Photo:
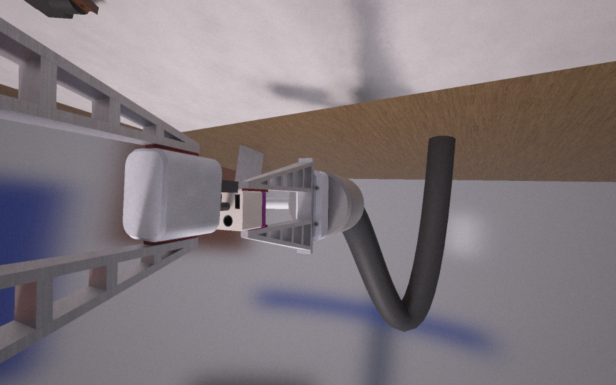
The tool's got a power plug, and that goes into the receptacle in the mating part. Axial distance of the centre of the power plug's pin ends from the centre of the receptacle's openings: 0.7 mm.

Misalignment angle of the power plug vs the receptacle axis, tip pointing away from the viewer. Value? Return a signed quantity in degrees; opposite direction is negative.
0.0
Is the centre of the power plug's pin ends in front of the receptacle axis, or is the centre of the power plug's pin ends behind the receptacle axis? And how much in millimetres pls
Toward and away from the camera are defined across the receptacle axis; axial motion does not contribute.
In front, 0.7 mm
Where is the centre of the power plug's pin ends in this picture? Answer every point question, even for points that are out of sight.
(228, 195)
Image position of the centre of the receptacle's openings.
(228, 210)
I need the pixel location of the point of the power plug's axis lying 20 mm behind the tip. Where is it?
(199, 195)
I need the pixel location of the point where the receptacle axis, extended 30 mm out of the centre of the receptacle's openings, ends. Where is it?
(182, 213)
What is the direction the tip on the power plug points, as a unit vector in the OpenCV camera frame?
[0.38, 0.01, 0.92]
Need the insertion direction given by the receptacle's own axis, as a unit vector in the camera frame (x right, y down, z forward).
[0.38, 0.01, 0.92]
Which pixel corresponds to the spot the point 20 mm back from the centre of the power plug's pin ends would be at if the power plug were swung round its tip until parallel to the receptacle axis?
(199, 195)
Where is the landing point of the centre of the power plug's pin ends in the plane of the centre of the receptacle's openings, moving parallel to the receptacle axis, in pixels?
(228, 195)
